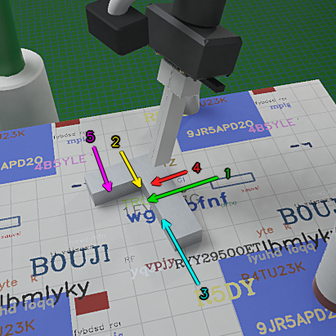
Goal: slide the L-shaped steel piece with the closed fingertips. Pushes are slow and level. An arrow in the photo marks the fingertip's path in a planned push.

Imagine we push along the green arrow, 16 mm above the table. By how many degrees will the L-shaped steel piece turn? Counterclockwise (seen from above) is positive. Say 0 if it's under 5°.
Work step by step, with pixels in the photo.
The push goes from [216, 177] to [149, 200].
In the photo, it goes mostly left.
The center of mass is at [148, 193]. Projected to the push's height, it's at [147, 189].
The push's line passes below the center of mass.
Pushing left, below the center of mass, turns it clockwise.
Answer: -19
